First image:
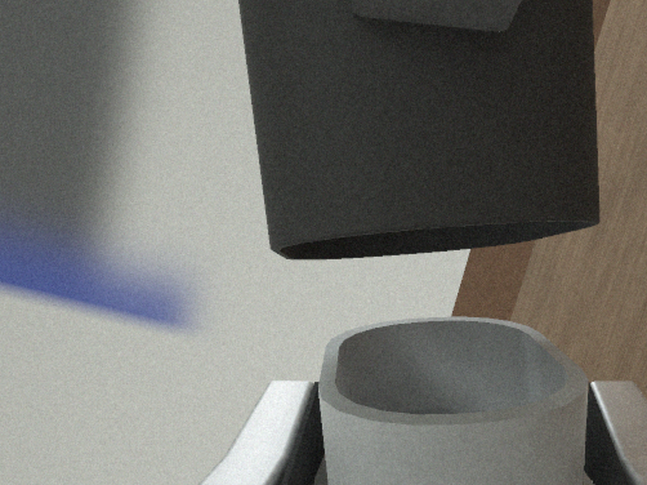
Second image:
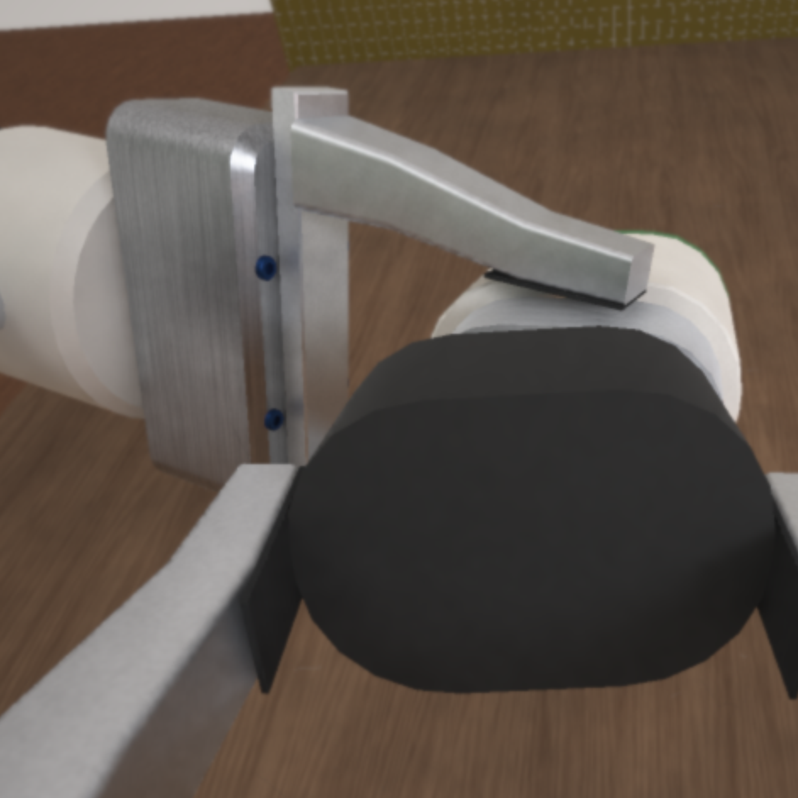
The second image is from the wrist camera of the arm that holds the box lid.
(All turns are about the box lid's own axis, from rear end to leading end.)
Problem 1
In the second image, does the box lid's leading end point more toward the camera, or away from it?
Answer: Away

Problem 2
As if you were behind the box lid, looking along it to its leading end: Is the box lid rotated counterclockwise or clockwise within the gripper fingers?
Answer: Counterclockwise
